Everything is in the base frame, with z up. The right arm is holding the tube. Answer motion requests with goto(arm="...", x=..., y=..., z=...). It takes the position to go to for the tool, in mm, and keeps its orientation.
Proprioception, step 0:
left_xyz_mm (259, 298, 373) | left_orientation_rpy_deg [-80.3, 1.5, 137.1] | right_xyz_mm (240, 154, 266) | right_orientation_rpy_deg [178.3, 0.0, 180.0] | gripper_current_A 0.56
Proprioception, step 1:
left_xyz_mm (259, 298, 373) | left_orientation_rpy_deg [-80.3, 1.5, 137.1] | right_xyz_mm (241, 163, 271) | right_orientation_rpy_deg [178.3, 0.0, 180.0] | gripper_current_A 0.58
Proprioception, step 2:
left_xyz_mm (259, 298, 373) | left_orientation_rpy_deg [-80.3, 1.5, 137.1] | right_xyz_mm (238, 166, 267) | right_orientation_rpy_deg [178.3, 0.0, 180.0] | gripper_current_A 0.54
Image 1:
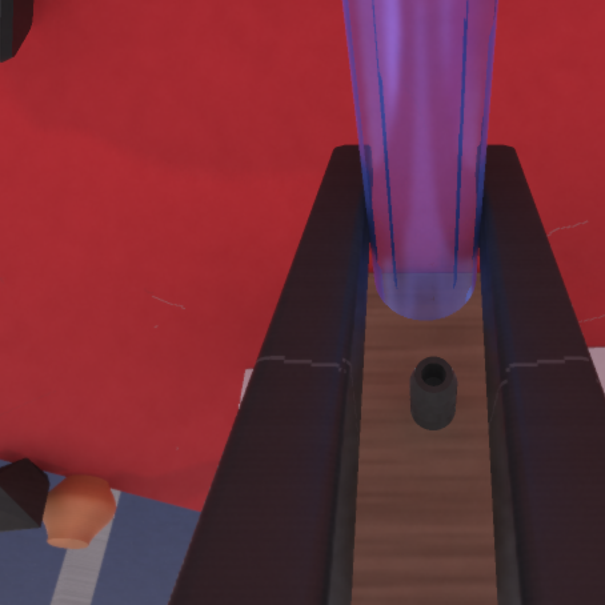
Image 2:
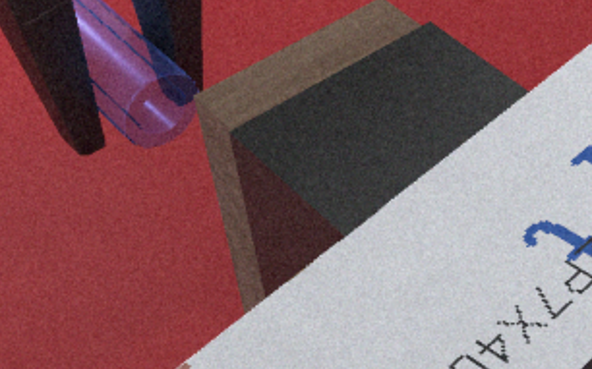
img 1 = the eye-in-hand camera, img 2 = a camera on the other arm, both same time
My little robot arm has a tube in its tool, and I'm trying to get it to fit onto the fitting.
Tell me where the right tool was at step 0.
(240, 154, 266)

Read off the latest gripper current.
0.54 A

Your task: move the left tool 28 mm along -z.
goto(arm="left", x=259, y=298, z=345)
